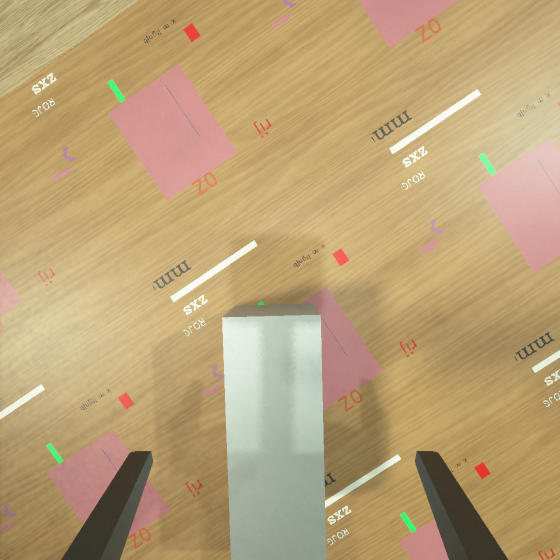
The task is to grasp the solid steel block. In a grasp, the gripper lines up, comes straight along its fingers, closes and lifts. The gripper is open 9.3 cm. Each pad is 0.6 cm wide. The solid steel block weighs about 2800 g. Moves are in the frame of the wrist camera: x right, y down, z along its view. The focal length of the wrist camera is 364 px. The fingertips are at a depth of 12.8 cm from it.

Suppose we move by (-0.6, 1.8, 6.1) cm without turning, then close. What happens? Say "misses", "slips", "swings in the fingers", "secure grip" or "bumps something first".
misses
